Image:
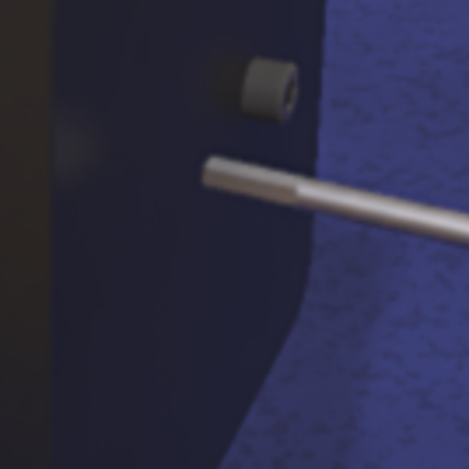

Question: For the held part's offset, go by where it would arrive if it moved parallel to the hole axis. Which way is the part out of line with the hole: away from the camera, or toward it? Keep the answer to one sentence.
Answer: It is out of line toward the camera.
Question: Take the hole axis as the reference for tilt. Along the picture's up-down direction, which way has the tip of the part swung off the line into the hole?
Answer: Upward
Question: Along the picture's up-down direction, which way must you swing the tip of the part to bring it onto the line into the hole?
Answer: Downward
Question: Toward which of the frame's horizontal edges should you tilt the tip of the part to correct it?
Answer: Toward the bottom edge
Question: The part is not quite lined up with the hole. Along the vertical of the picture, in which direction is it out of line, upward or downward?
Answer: Downward
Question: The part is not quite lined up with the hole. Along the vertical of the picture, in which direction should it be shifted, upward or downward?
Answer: Upward
